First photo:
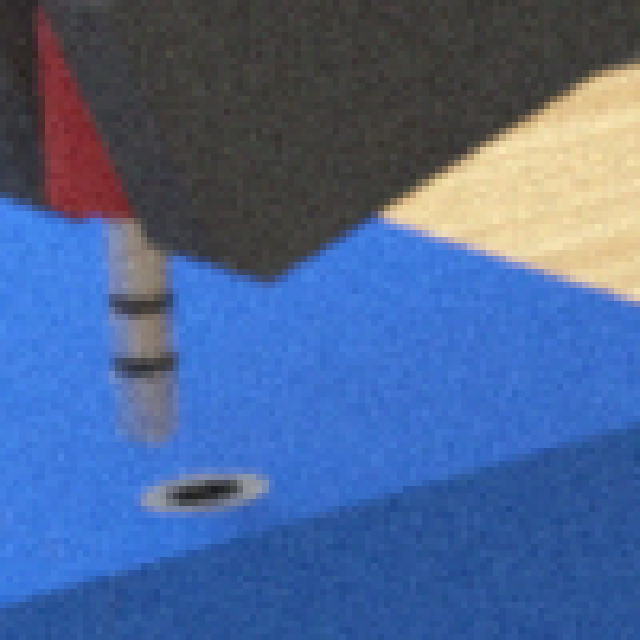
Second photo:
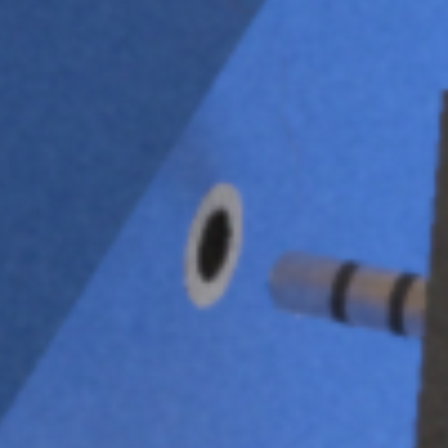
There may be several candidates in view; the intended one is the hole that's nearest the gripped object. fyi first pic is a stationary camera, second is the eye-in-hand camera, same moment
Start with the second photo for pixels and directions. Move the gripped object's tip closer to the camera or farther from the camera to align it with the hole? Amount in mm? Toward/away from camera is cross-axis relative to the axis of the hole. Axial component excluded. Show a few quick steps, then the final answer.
The second photo: tip at (278, 278), hole at (213, 245)
The first photo: tip at (149, 439), hole at (204, 492)
Let g be the gap along the axis, d the offset away from the second photo's camera, and s the offset downward in the second photo
s ≈ 1.1 mm
In the second photo it looks 3.9 mm out along the axis: 0.91 g + 0.41 d = 3.9
In the first photo it looks -2.6 mm across the axis (right is positive): -0.91 d + 0.42 s = -2.6
Solving: g = 2.8 mm, d = 3.4 mm
=> Closer, 3.4 mm
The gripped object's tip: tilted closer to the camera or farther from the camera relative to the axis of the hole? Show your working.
If it were straight, the gripped object would be seen about 67° from end-on
It's seen about 63° from end-on
Its back end leans 67 - 63 = 4° closer to the camera, so its tip points farther from the camera
=> Farther
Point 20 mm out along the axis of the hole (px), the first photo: (160, 142)
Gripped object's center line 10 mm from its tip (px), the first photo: (139, 265)
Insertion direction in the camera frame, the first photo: [0.07, 0.97, 0.25]
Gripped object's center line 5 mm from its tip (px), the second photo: (357, 294)
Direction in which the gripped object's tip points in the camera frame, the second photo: [-0.91, -0.16, 0.39]
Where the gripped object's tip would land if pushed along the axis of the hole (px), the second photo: (233, 269)
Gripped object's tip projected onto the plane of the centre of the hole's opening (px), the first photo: (155, 486)
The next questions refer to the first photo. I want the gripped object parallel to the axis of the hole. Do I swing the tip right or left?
Right
